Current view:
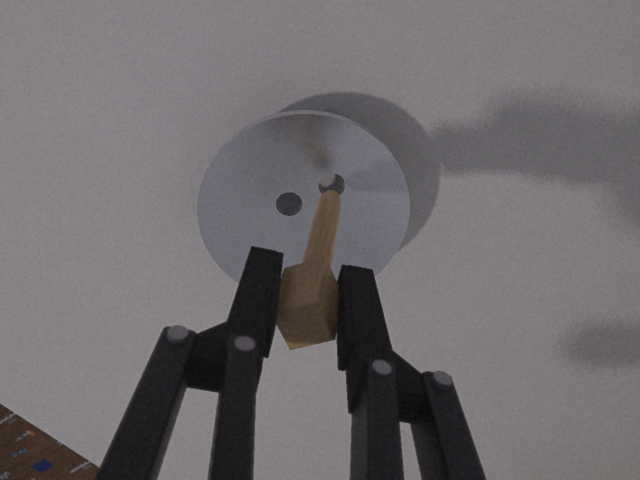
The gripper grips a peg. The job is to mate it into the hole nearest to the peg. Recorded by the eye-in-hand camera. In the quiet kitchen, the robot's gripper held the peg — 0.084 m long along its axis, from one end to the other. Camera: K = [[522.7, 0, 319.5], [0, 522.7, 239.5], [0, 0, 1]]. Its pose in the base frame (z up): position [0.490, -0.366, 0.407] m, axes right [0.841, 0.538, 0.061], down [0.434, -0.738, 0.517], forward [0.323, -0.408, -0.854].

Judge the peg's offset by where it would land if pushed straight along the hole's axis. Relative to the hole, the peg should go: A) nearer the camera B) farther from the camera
B

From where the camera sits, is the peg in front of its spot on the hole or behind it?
in front

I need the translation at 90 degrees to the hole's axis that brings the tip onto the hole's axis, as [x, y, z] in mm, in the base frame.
[2.9, -1.4, 0.0]

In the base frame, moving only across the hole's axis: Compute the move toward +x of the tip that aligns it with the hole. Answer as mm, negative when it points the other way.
3

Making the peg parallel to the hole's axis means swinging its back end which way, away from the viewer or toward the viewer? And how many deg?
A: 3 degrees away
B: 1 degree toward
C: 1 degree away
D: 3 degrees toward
A

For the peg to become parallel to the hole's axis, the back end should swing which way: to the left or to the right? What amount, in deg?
Right, 9 degrees

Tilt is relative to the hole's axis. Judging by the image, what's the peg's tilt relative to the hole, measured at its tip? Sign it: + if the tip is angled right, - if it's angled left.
9°

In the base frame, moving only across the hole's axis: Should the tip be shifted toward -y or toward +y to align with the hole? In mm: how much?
-y, 1 mm

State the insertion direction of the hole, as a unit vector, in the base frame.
[0.00, 0.00, -1.00]

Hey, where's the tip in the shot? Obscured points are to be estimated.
(331, 196)

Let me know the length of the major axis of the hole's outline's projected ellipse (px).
27 px

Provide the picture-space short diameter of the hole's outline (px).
24 px

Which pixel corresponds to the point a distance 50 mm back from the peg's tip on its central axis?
(317, 261)

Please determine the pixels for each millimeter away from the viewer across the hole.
2.1

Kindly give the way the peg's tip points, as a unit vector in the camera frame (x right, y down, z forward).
[0.11, -0.49, 0.86]

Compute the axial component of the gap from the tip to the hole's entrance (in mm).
16 mm

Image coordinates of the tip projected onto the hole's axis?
(335, 202)

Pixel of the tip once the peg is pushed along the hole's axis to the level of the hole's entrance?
(328, 180)

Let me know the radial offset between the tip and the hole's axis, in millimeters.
3 mm
